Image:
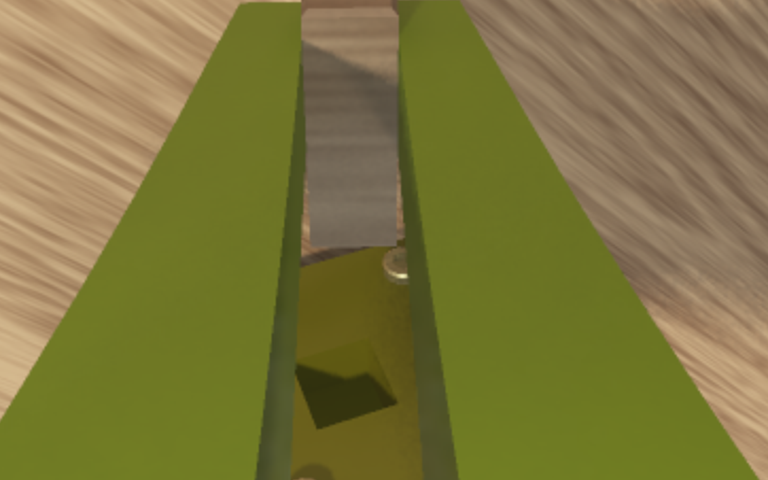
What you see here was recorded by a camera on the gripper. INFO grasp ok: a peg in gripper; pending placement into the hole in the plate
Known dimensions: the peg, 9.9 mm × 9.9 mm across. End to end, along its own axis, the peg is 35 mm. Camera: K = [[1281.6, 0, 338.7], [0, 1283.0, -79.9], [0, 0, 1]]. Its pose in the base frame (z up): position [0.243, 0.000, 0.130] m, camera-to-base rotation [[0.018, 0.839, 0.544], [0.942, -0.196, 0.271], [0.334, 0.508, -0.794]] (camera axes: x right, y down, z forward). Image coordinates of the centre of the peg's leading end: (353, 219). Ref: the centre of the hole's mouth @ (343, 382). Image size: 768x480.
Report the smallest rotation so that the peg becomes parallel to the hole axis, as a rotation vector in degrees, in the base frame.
[0, 0, 0]
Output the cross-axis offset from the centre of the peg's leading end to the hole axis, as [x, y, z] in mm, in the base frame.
[0.0, -1.1, -1.8]
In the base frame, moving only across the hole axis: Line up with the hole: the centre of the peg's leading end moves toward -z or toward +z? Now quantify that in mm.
2 mm -z
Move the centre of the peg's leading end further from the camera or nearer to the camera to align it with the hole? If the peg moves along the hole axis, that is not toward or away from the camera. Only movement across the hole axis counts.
Further
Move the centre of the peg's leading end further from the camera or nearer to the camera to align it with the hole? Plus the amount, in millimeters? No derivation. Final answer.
1 mm further
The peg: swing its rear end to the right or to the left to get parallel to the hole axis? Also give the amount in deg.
0°
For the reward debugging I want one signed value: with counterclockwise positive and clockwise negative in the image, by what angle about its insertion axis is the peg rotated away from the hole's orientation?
-19°
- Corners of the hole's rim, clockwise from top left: (290, 361), (368, 337), (398, 403), (317, 430)
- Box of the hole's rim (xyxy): [290, 337, 398, 430]
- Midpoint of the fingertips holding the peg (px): (350, 54)
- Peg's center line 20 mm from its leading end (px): (350, 90)
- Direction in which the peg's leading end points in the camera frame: [0.02, 0.84, 0.54]
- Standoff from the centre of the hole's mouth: 32 mm
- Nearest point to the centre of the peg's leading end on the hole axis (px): (339, 211)
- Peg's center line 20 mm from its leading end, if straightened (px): (350, 90)
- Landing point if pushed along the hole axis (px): (355, 390)
